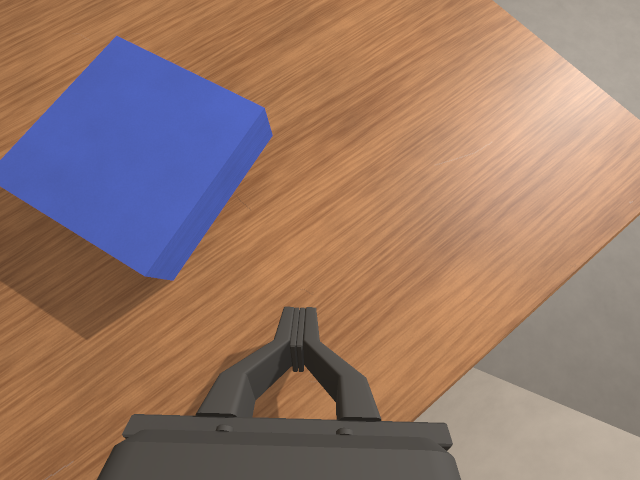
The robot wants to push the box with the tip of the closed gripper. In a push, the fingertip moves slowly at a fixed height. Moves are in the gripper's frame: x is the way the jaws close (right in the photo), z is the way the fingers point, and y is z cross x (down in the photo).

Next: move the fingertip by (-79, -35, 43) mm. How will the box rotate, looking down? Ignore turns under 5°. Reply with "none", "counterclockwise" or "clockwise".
clockwise
